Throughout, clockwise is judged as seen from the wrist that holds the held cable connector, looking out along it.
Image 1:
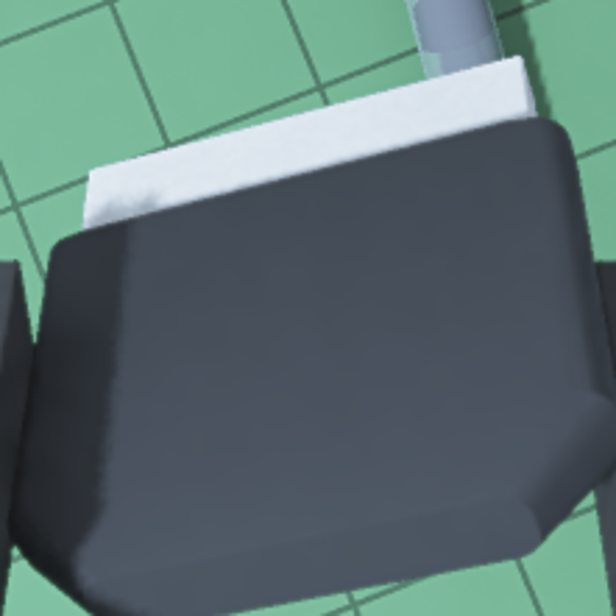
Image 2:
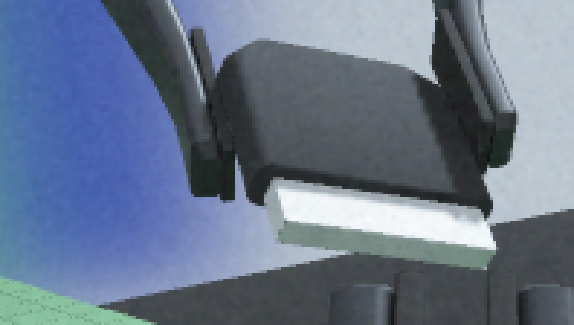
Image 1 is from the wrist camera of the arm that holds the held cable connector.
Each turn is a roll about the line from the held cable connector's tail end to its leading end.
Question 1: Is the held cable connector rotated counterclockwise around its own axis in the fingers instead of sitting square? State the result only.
yes
